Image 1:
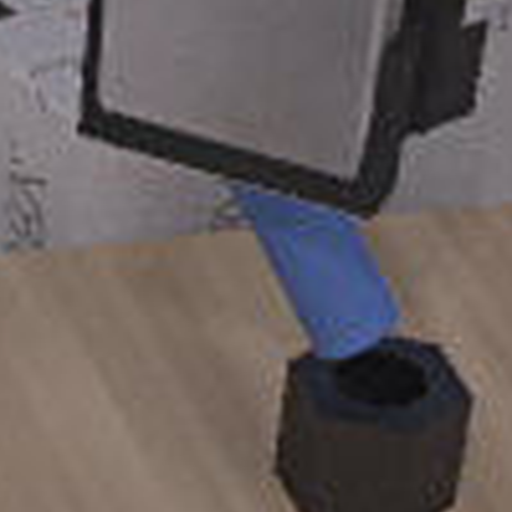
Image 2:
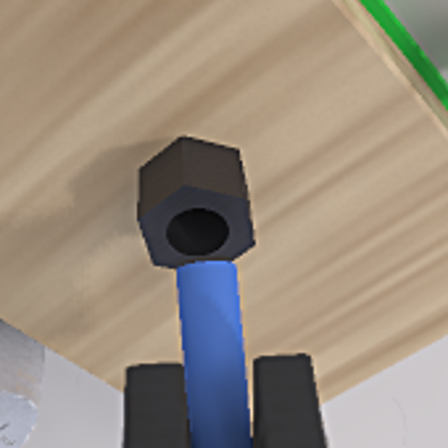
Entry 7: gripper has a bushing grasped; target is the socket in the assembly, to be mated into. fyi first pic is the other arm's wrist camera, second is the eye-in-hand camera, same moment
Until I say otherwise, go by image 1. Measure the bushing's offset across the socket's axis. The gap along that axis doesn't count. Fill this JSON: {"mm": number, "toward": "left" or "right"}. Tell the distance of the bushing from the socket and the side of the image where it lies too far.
{"mm": 3, "toward": "left"}
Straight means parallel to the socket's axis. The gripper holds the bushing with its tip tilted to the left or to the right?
The tip is tilted to the right.
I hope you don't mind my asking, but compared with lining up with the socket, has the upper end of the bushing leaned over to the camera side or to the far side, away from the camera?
Far side
